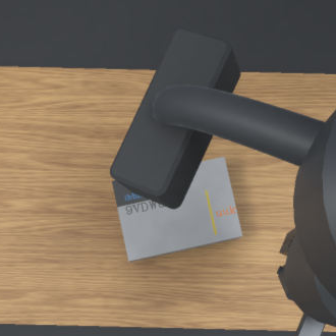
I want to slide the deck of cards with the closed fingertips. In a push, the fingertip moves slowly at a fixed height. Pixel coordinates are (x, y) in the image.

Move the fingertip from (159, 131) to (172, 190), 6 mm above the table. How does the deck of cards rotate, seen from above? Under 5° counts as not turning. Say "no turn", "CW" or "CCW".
no turn

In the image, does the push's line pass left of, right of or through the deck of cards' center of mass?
Through it

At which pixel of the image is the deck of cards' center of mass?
(177, 210)

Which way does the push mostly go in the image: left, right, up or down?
down
